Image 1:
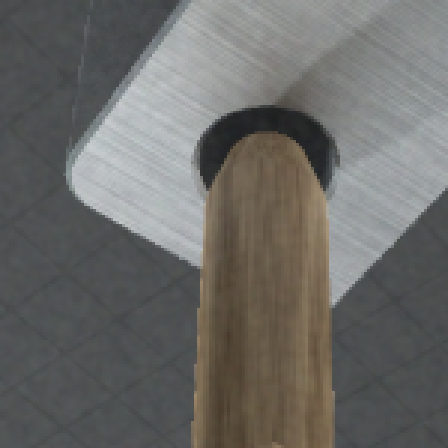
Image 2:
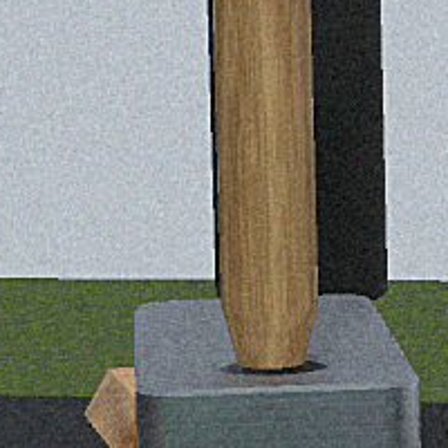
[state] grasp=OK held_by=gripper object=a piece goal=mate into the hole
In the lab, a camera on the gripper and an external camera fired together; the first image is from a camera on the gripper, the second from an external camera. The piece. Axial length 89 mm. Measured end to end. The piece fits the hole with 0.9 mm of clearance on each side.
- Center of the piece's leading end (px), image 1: [266, 167]
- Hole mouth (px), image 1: [266, 169]
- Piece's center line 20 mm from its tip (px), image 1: [265, 285]
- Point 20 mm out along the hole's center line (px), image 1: [264, 287]
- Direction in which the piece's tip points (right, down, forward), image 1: [0.02, -0.76, 0.64]
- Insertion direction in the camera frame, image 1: [0.02, -0.76, 0.64]
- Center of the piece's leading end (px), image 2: [271, 362]
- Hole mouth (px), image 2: [272, 363]
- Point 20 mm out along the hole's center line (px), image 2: [268, 215]
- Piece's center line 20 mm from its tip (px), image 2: [267, 214]
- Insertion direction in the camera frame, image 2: [0.03, 1.00, 0.03]
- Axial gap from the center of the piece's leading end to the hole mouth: 0.1 mm
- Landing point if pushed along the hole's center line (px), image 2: [271, 363]
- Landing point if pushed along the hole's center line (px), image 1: [266, 166]
